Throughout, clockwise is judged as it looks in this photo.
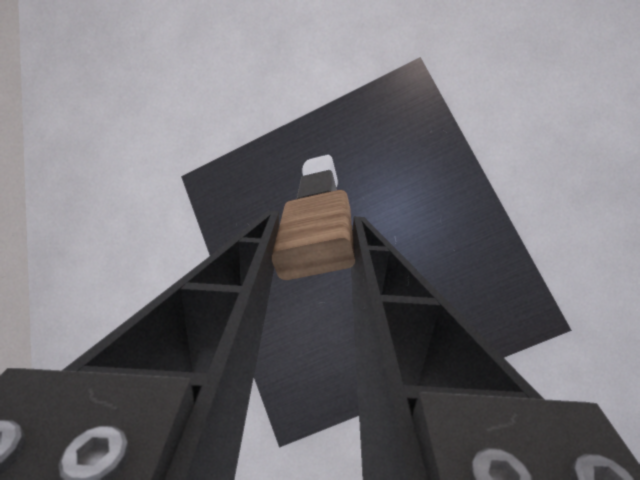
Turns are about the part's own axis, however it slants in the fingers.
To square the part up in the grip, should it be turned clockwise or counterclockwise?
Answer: clockwise
